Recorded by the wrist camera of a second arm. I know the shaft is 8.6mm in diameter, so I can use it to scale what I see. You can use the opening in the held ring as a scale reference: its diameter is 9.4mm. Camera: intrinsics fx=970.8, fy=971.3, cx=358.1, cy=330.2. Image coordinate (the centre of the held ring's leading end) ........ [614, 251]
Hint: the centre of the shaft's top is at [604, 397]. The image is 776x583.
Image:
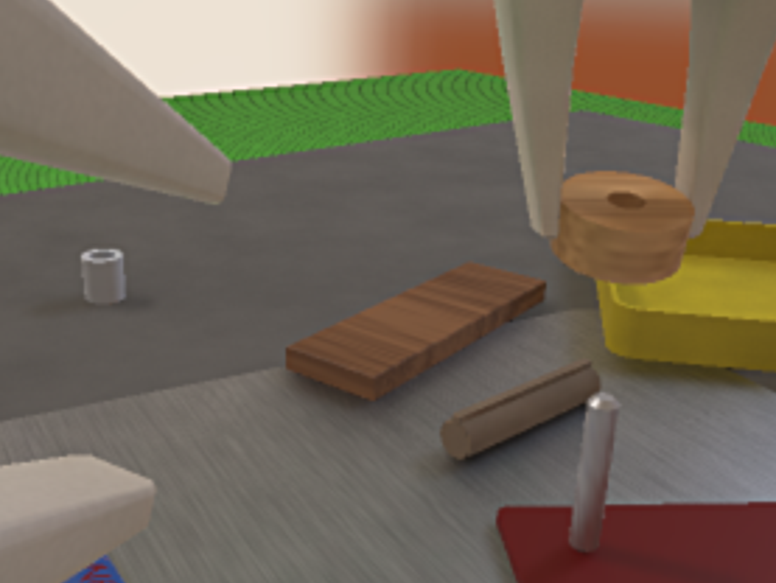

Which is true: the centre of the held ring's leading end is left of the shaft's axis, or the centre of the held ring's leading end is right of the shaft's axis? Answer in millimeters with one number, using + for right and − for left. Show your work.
Leading end at [614, 251], shaft at [604, 397]
Gap along the axis ≈ 41.7 mm
Pushed straight on, it lands at [594, 397]
Its miss has a component of 9.9 px left
Scale that way ≈ 3.8 px/mm
Offset = 9.9 / 3.8 = 2.6 mm
Final answer: -2.6
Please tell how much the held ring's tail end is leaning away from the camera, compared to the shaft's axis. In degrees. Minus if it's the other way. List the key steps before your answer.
If it were straight, the held ring would be seen about 73° from end-on
It's seen about 62° from end-on
Its tail end leans 73 - 62 = 11° towards the camera, so its leading end points away from the camera
Final answer: -11
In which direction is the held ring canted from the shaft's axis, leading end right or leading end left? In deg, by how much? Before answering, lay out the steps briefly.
Leading end at [614, 251]
10 mm back along its center line: [622, 216]
If it were straight, that would be at [619, 213]
The difference has a component of 3.1 px right
At about 4.13 px/mm, that's 3.1 / 4.13 = 0.8 mm
Its tail end leans asin(0.8 / 10) = 5° that way, so its leading end points left
Final answer: left, 5°
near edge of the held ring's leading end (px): [608, 282]
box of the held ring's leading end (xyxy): [550, 220, 680, 284]
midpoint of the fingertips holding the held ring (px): [615, 235]
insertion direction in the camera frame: [-0.03, 0.92, 0.39]
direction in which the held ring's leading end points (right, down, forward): [-0.05, 0.82, 0.57]
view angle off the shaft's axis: 65°
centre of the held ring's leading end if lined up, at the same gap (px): [625, 250]
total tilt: 12°
